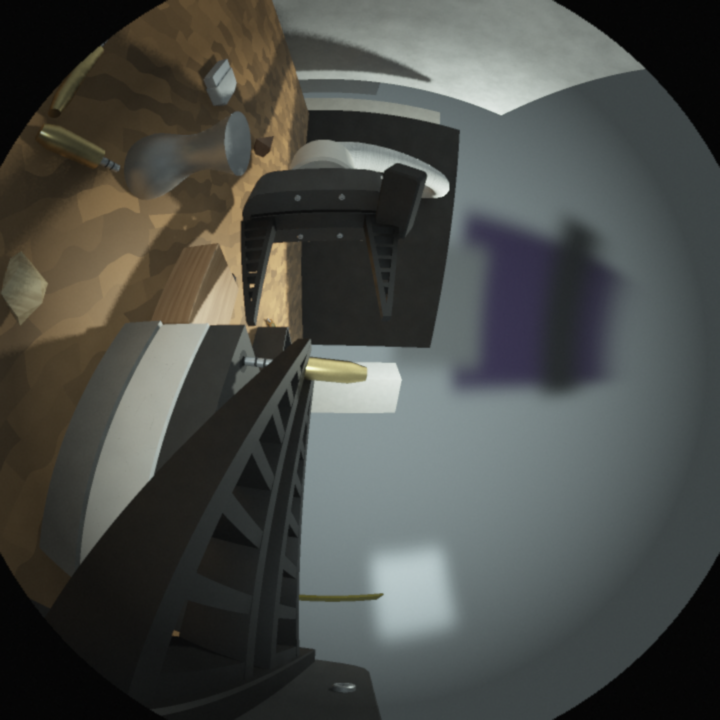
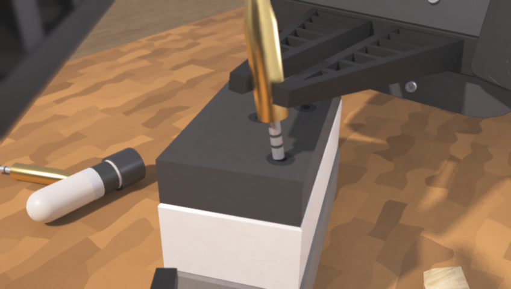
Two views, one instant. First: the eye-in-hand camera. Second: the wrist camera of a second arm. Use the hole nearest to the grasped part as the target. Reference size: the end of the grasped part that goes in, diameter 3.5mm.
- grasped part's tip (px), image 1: (244, 360)
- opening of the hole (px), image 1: (243, 361)
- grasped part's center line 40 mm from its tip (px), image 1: (346, 372)
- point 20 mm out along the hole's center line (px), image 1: (293, 362)
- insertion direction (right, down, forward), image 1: [-1.00, -0.02, -0.10]
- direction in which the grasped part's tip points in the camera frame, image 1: [-0.97, -0.11, -0.22]
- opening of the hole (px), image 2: (280, 158)
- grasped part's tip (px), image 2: (278, 158)
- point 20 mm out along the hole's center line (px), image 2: (282, 97)
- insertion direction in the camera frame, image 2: [-0.01, 0.88, 0.47]
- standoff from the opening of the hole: 0.3 mm
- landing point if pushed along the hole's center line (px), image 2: (278, 159)
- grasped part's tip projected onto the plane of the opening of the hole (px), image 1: (244, 360)

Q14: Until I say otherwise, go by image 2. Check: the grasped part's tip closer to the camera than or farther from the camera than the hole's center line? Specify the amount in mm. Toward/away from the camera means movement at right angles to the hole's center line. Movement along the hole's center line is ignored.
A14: closer, 0.5 mm

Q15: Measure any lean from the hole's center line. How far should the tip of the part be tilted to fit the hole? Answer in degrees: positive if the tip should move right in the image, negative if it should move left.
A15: -9°

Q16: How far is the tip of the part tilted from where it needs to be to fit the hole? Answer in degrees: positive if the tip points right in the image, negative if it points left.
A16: +9°
